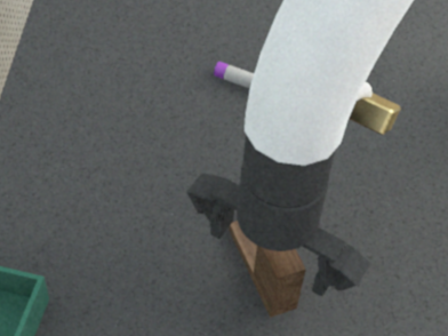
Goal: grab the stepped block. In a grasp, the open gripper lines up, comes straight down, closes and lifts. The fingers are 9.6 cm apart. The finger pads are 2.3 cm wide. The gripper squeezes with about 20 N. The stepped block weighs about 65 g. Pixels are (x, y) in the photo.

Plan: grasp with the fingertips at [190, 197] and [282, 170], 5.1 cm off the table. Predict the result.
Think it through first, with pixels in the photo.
Way in: clear.
Between the pads: nothing. They close 6.7 cm to the side of it.
Answer: The fingers miss it, and close on air.
